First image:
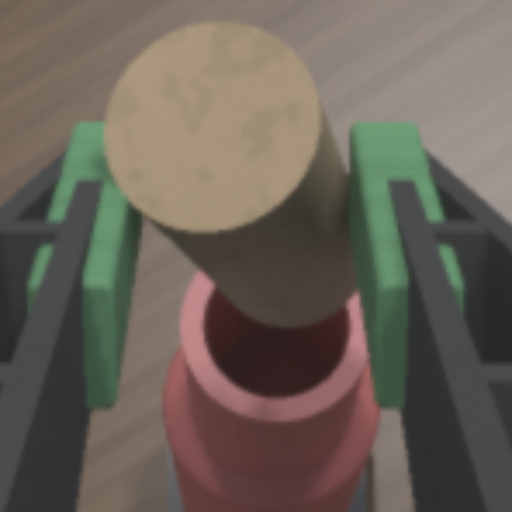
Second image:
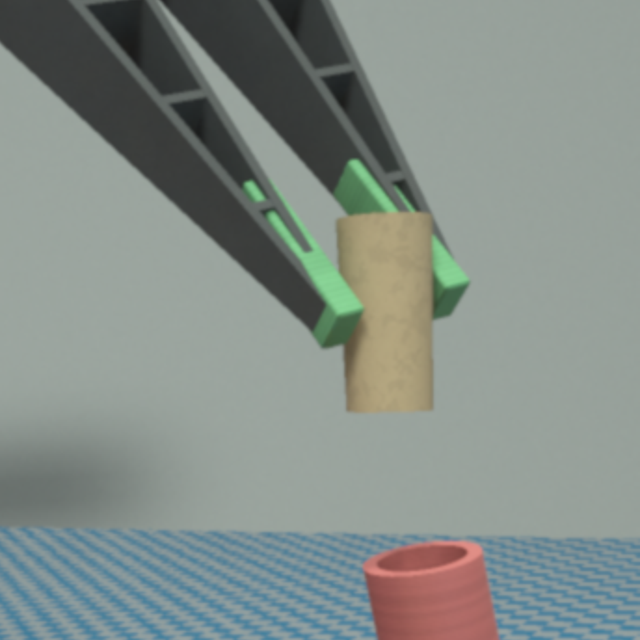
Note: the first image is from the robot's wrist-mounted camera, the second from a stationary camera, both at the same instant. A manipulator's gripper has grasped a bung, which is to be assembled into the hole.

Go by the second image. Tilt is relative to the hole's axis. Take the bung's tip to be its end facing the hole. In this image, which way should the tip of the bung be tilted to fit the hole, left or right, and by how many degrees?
Right, 9.1 degrees
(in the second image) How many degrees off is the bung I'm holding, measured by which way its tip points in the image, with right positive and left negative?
-9.1°
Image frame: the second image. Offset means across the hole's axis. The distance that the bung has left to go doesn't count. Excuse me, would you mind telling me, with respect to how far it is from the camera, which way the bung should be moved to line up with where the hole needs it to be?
Farther from the camera
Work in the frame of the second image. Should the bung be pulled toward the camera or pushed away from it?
pushed
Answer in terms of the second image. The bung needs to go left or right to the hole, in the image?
Right
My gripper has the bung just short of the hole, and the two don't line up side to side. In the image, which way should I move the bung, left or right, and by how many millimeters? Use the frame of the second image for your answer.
Right, 1 mm
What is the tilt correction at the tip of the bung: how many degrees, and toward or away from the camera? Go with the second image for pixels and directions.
7.5° away from the camera
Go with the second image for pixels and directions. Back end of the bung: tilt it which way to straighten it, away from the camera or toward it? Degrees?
Toward the camera, 7.5°
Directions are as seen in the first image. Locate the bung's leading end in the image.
[291, 249]
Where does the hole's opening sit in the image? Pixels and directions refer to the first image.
[276, 325]
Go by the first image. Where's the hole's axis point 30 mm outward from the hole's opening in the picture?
[281, 254]
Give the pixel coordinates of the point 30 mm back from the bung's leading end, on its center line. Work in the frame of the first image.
[232, 157]
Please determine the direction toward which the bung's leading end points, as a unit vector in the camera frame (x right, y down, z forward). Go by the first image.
[0.20, 0.31, 0.93]
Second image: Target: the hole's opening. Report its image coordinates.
[421, 558]
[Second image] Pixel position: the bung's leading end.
[389, 411]
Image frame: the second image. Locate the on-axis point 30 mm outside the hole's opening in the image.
[393, 413]
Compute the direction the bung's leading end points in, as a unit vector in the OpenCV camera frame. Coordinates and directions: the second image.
[0.03, 1.00, -0.02]
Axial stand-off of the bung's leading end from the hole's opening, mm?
31 mm
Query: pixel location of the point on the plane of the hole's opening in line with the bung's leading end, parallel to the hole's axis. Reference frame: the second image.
[418, 559]
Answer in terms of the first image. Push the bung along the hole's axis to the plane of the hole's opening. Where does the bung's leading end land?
[285, 322]
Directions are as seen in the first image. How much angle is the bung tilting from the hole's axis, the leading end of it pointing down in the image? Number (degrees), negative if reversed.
-0.7
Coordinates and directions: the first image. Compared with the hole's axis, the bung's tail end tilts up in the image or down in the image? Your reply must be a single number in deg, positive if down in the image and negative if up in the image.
0.7
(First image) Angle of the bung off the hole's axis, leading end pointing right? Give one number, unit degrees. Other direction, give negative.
11.7
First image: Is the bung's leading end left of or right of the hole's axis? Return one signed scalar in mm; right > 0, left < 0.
1
